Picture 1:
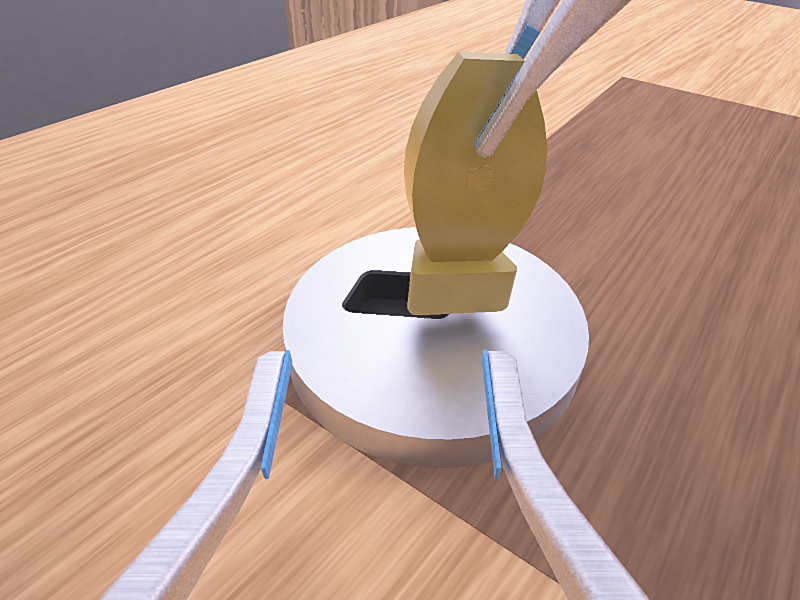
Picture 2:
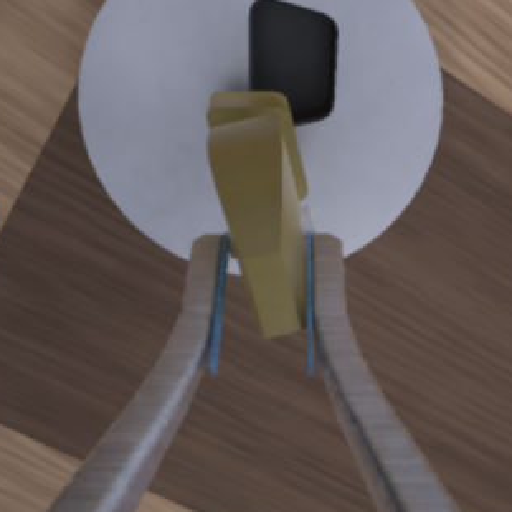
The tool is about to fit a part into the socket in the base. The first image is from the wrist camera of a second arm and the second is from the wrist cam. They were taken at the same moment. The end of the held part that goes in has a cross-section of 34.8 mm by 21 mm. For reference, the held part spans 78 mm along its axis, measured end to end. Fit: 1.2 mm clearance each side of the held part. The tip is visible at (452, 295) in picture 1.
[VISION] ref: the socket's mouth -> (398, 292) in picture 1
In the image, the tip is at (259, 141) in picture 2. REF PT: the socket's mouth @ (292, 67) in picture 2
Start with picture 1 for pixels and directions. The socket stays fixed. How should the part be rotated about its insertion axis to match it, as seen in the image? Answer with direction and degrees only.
clockwise 14 degrees
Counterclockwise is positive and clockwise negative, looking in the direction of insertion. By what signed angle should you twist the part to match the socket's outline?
-14°
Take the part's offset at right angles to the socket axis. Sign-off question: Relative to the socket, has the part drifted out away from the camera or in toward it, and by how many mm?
In toward the camera, 9.8 mm
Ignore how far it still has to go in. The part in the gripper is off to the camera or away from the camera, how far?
To the camera, 9.8 mm.
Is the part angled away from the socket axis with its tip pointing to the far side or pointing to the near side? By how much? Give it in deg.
4° to the near side
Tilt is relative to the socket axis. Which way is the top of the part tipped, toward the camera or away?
away
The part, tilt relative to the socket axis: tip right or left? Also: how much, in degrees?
3° left
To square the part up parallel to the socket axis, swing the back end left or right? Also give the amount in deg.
3° left
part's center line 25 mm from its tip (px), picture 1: (462, 233)
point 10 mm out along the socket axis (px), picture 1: (398, 271)
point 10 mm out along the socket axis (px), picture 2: (293, 73)
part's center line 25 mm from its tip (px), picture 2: (262, 175)
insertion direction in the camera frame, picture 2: [-0.01, -0.34, 0.94]
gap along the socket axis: 8.6 mm
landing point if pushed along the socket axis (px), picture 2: (260, 133)
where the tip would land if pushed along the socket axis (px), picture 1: (450, 313)
